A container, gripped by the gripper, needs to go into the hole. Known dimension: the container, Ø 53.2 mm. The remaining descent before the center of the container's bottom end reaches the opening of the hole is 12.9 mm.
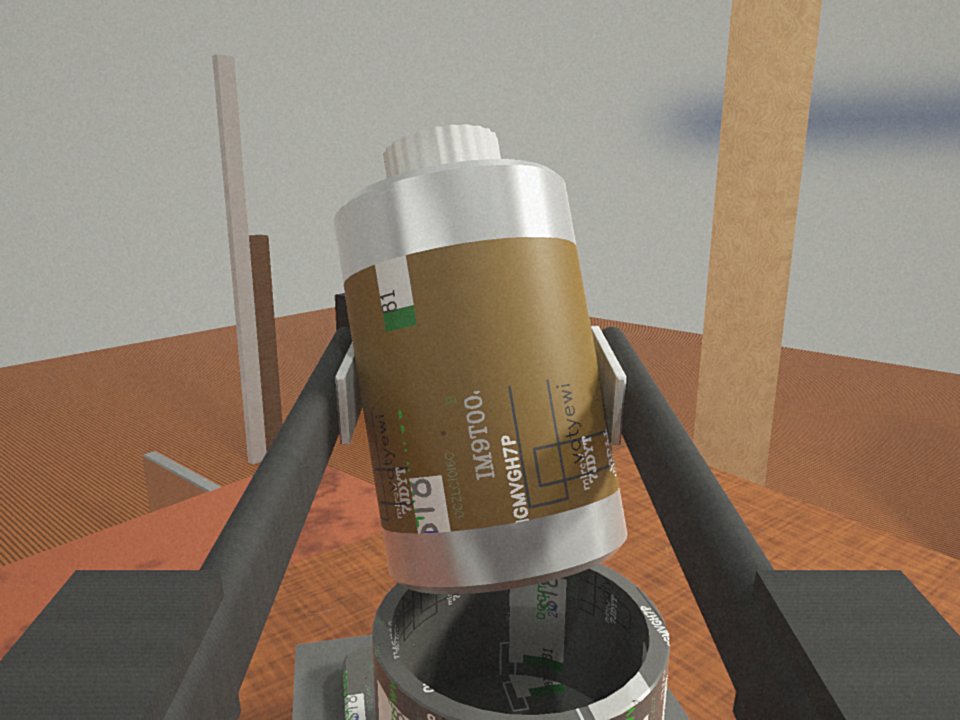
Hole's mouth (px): (518, 619)
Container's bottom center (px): (508, 558)
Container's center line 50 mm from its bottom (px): (472, 338)
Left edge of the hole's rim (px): (393, 614)
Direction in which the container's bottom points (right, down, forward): [0.16, 0.98, -0.06]
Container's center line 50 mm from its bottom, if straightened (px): (512, 341)
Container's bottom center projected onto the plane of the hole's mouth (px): (508, 609)

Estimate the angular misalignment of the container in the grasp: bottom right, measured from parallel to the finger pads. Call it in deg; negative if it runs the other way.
+9

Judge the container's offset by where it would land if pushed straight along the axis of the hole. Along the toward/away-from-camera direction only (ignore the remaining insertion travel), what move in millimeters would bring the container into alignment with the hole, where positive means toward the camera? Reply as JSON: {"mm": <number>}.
{"mm": 3.8}

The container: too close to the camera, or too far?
Too far

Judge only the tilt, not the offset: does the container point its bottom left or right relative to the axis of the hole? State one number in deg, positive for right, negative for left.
+11

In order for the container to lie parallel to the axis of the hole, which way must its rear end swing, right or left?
Right

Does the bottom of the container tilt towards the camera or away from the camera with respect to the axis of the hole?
Towards

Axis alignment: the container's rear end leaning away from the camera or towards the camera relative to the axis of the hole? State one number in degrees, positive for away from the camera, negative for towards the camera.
+18
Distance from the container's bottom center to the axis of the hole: 4.5 mm
